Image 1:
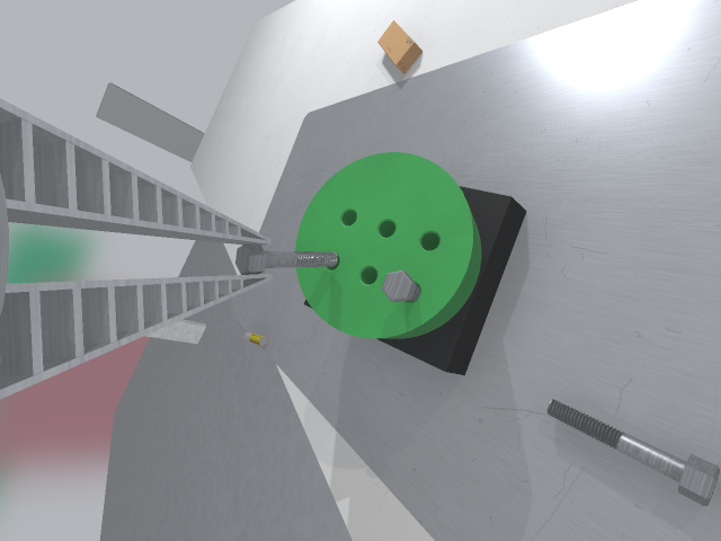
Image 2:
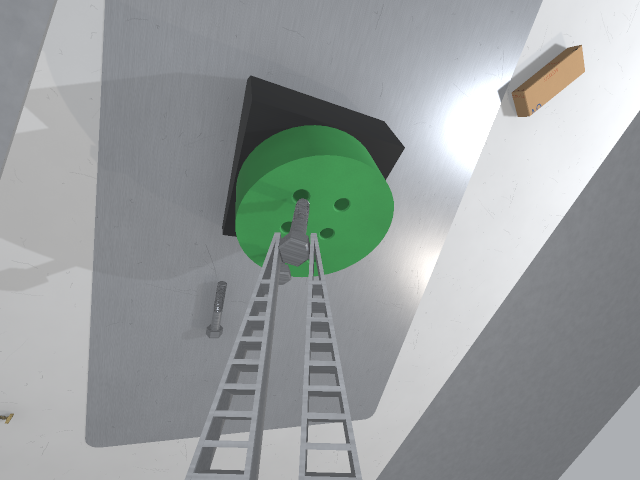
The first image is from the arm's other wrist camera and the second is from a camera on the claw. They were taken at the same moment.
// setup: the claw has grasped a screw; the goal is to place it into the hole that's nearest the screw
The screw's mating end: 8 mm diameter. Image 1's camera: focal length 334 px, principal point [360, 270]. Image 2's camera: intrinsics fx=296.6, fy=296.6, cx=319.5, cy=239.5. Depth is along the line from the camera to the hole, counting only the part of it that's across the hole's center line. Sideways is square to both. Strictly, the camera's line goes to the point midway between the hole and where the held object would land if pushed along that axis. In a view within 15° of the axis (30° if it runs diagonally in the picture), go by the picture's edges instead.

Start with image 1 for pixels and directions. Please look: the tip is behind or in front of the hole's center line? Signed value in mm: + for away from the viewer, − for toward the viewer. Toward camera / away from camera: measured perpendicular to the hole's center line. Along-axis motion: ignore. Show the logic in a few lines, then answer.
Image 1: tip at [333, 259], hole at [331, 261]
Image 2: tip at [302, 204], hole at [300, 197]
Let g be the gap along the axis, d the offset away from image 1's camera, and s the offset downward in image 1
s ≈ -1.7 mm
In image 1 it looks -0.4 mm out along the axis: 0.54 g + 0.84 d + 0.01 s = -0.4
In image 2 it looks 4.6 mm out along the axis: 0.61 g - 0.68 d - 0.41 s = 4.6
Solving: g = 3.4 mm, d = -2.7 mm
=> -2.7
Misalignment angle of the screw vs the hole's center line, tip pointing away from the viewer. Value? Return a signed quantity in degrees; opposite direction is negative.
-11
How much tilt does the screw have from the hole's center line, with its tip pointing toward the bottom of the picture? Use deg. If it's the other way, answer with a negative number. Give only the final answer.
-17
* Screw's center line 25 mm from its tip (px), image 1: [296, 259]
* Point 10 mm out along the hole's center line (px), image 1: [321, 257]
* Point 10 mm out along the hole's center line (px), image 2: [303, 207]
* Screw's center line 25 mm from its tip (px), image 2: [299, 223]
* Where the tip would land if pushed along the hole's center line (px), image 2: [302, 201]
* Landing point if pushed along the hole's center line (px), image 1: [336, 260]
